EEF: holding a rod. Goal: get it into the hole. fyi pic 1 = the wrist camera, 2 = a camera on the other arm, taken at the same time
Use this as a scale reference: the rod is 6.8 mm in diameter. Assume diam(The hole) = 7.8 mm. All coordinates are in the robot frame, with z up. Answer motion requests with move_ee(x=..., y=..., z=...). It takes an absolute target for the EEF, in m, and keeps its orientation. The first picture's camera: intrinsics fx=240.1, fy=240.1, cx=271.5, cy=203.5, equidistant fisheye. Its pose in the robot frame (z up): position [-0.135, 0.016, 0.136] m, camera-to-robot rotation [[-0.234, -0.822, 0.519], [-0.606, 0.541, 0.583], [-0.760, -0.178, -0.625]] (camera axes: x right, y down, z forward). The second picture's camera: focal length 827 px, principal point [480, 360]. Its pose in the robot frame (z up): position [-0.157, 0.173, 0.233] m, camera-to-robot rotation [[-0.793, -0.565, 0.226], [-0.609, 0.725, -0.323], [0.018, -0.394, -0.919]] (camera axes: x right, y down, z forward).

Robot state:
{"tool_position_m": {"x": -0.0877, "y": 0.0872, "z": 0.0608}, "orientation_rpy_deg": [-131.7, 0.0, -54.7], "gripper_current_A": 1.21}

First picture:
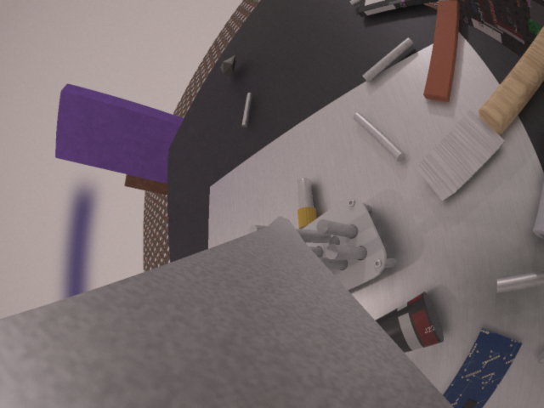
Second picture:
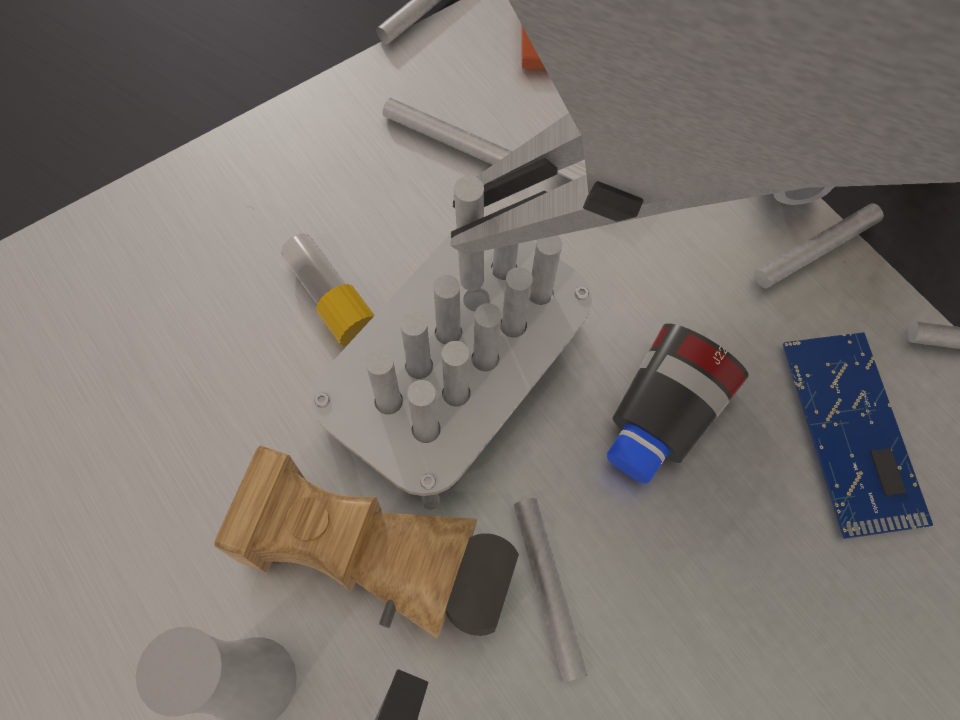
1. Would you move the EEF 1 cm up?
move_ee(x=-0.0877, y=0.0872, z=0.0708)
